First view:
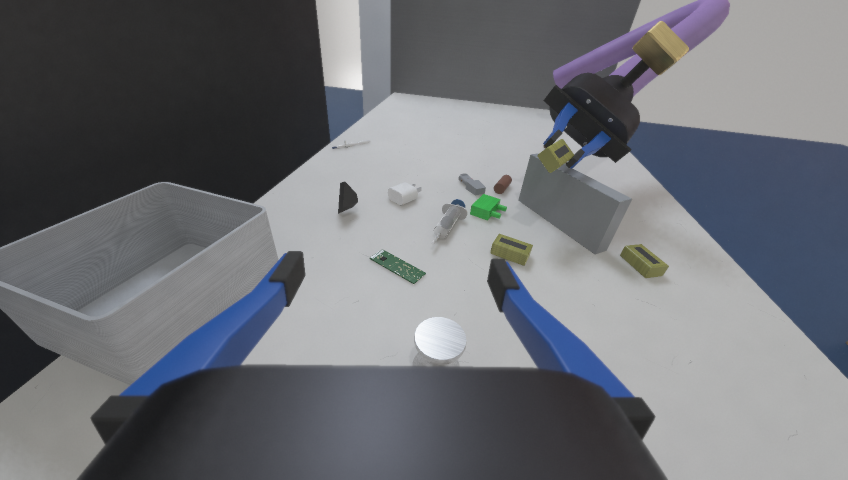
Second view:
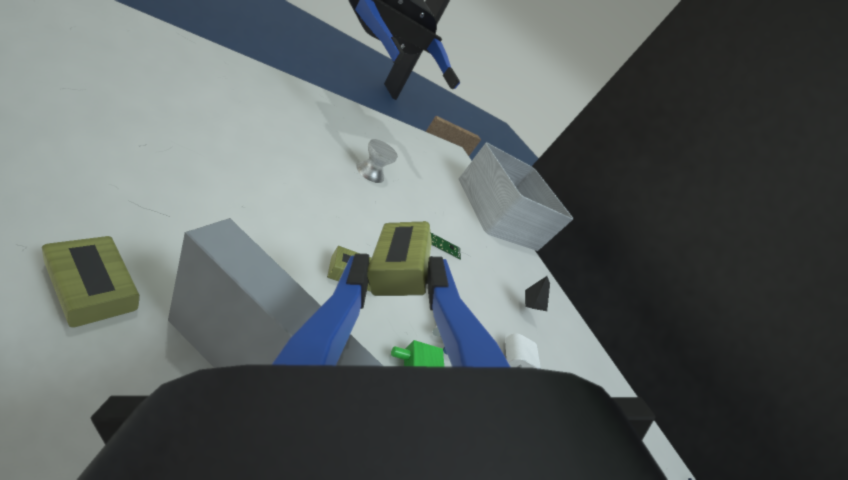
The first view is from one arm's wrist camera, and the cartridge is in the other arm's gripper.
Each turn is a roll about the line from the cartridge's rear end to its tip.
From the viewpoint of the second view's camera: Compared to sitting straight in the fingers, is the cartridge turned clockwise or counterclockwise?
counterclockwise
